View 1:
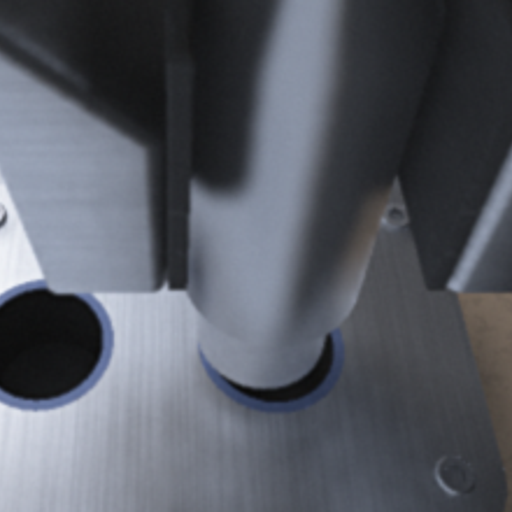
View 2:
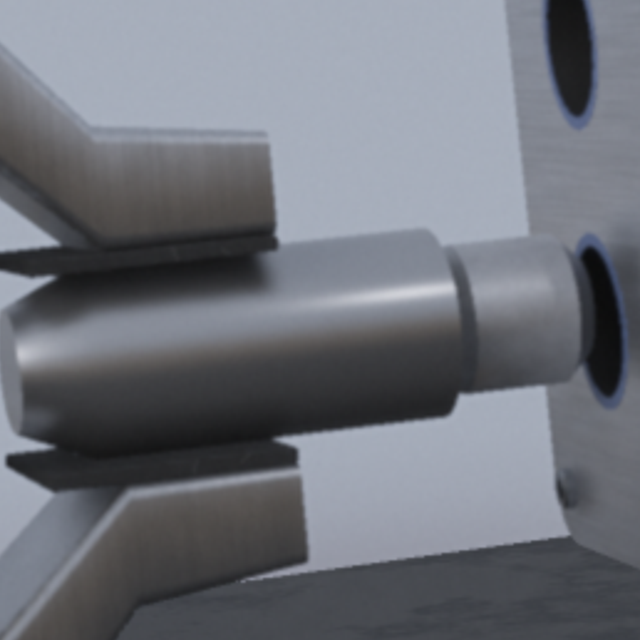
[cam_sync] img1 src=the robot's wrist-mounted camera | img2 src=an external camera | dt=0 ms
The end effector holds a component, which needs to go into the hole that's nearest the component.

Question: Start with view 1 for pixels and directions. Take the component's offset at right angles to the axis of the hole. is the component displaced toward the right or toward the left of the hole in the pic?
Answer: toward the left
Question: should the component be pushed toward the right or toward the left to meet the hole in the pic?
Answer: toward the right
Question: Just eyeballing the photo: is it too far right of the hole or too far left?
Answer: It's too far left.
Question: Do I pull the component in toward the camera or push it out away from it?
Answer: Push it out away from the camera, 0.9 mm.
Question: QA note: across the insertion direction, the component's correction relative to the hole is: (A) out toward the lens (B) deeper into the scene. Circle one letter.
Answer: B
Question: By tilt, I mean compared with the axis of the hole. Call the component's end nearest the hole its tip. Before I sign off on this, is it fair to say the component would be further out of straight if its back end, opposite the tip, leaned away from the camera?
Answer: Yes
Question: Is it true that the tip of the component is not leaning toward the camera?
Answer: No
